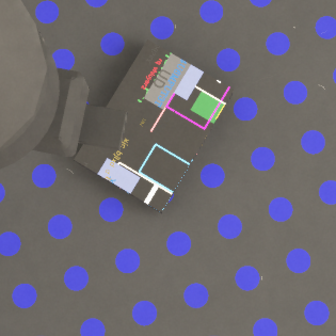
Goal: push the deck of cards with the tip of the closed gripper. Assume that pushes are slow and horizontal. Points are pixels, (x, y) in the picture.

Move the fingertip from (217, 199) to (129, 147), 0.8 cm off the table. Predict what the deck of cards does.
It slides, and turns clockwise by about 35° (seen from above).
